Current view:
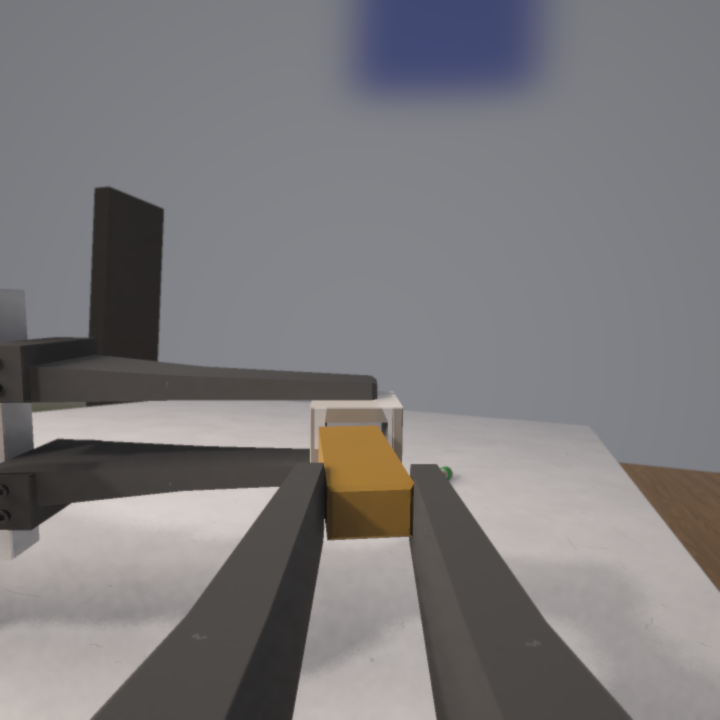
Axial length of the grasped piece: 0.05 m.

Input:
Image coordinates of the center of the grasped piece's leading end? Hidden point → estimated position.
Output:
(347, 443)
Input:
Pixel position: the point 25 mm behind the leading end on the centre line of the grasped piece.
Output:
(357, 471)
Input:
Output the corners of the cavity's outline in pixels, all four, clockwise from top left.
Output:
(324, 422), (388, 422), (387, 463), (324, 464)
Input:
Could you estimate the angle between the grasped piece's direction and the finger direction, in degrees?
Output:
7.7
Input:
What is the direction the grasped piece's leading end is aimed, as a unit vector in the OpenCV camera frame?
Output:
[-0.12, -0.11, 0.99]
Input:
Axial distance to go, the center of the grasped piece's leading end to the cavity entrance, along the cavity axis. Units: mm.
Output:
1 mm
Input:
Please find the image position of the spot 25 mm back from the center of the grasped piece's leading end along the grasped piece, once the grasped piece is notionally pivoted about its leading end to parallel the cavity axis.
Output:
(349, 471)
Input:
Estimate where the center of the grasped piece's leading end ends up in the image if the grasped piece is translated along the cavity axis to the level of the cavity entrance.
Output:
(347, 443)
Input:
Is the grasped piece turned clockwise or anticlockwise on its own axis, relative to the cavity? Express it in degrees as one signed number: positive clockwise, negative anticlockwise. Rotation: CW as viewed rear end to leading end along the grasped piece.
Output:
0.0
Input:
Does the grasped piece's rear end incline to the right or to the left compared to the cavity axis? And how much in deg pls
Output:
4.4 degrees right
